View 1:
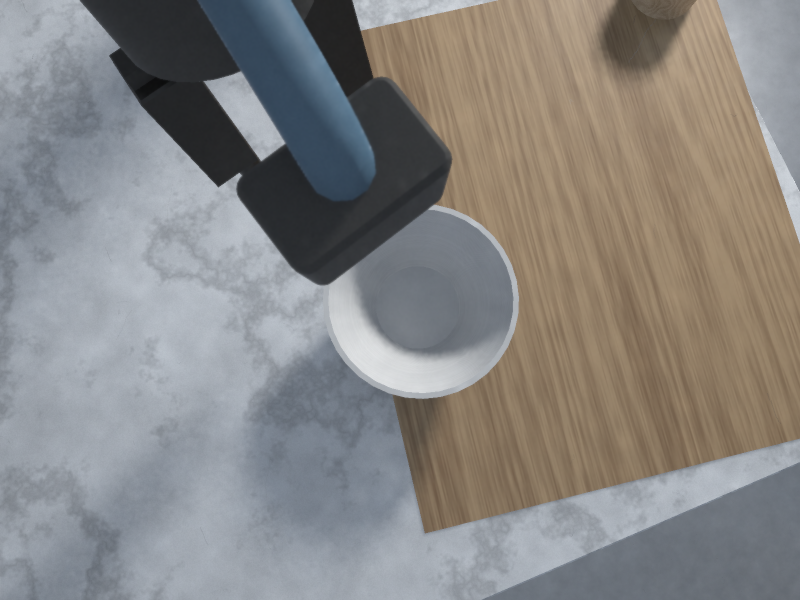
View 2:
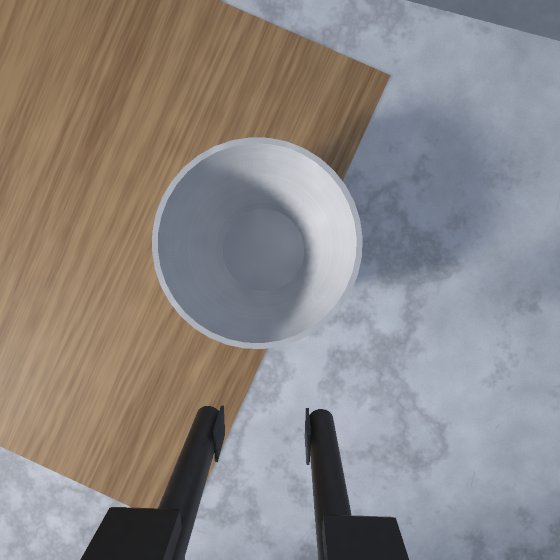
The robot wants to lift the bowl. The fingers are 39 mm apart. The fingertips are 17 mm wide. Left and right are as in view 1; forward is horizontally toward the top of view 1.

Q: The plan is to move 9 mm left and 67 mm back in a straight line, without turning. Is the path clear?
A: Yes.
